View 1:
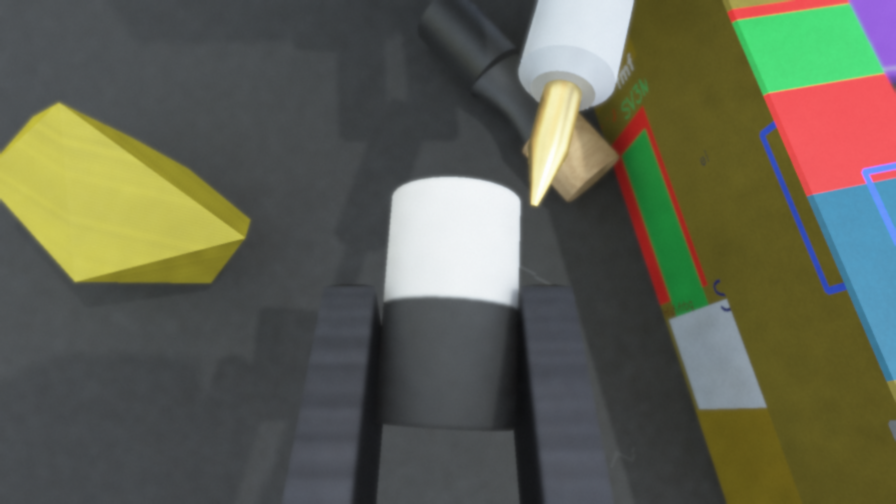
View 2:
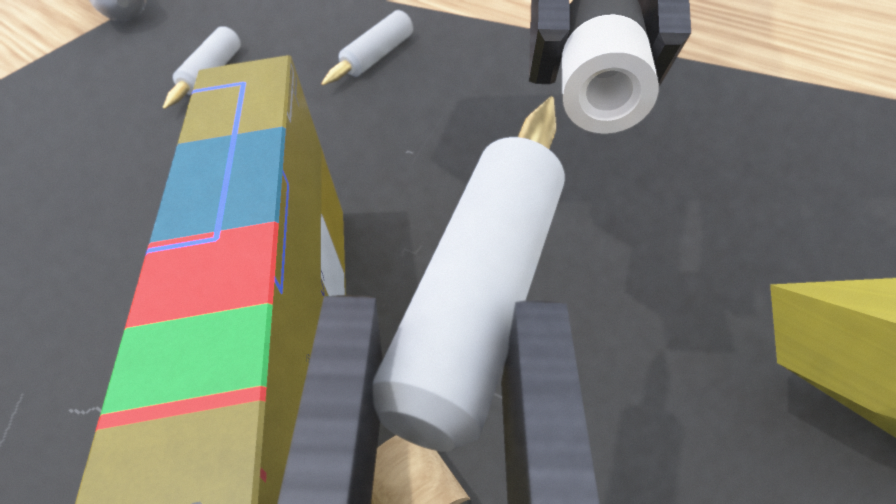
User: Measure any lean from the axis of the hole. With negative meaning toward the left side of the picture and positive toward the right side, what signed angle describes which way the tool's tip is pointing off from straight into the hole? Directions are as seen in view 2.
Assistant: +13°
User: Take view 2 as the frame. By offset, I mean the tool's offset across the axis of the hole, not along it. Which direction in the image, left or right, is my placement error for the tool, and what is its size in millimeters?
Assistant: Left, 9 mm
